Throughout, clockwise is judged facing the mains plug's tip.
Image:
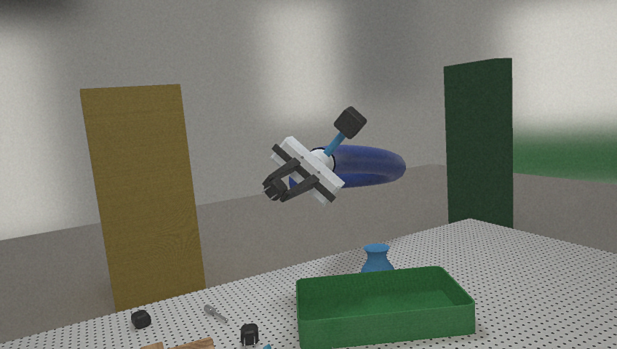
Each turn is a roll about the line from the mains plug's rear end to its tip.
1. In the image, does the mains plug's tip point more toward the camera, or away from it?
Toward
